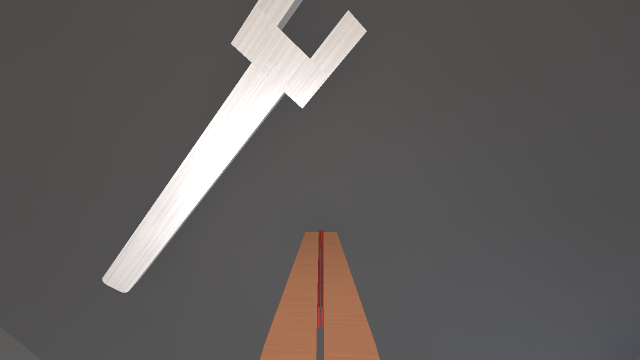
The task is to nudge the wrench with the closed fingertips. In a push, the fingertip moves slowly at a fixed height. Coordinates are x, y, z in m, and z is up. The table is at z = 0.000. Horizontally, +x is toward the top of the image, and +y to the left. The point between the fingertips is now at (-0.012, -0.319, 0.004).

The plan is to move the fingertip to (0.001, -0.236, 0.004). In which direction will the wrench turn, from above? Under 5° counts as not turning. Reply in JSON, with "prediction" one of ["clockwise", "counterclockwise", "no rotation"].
{"prediction": "clockwise"}
